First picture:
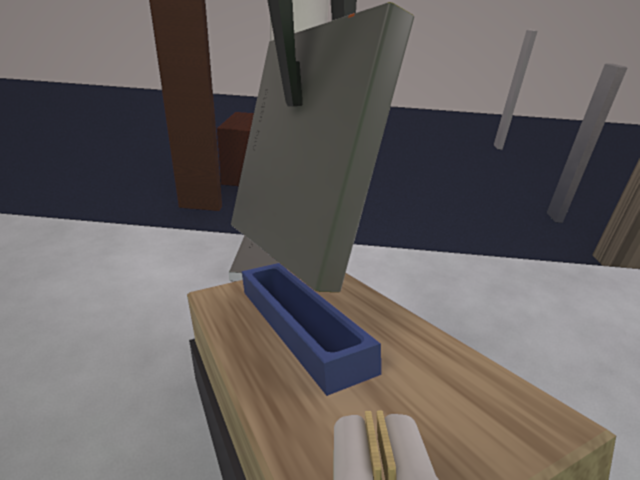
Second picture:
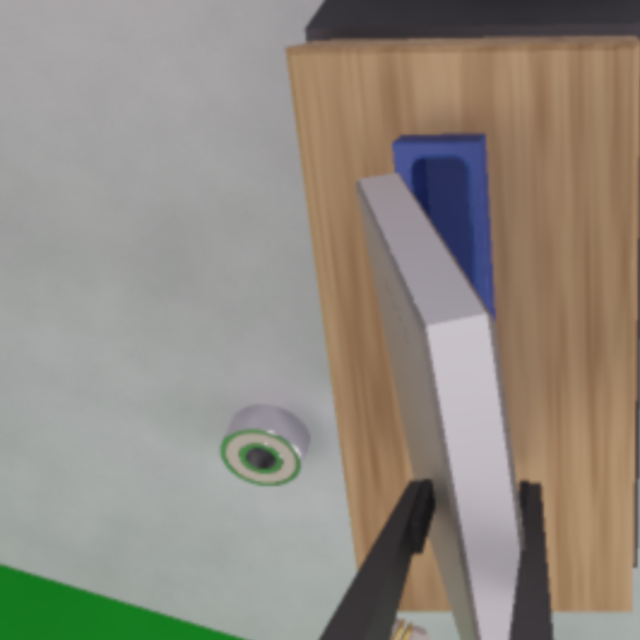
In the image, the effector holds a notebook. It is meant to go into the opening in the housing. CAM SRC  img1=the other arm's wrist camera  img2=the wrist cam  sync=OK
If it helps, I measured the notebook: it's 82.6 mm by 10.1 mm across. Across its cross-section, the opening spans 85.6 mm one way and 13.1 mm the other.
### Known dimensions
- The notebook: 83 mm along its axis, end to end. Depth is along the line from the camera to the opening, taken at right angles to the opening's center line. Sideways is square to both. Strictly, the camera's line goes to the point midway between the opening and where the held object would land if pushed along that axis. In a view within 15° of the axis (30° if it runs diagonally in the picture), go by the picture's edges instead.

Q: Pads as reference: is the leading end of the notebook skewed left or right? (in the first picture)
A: Left
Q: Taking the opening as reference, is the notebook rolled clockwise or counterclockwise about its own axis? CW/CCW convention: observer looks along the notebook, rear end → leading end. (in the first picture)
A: Counterclockwise
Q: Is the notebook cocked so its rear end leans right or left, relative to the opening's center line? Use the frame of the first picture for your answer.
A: Right
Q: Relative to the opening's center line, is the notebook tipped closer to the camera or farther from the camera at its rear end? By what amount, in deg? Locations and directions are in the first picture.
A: 4° farther
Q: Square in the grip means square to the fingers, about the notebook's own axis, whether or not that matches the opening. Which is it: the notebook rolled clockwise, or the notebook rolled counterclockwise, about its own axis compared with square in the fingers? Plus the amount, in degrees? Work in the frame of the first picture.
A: 5° counterclockwise
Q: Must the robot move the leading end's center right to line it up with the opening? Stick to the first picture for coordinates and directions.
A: Yes
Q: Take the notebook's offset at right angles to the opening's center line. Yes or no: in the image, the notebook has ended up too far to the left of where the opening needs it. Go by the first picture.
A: Yes
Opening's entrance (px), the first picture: (295, 298)
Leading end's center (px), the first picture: (275, 252)
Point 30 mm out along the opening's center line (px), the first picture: (288, 228)
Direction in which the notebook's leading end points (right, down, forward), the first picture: [-0.24, 0.95, 0.18]
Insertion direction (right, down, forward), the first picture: [0.07, 0.96, 0.28]
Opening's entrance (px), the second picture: (450, 331)
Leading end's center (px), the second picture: (411, 354)
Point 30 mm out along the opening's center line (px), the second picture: (431, 378)
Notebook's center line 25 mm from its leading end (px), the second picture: (430, 401)
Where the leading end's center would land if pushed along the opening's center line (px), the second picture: (426, 323)
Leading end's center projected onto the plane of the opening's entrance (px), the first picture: (280, 300)
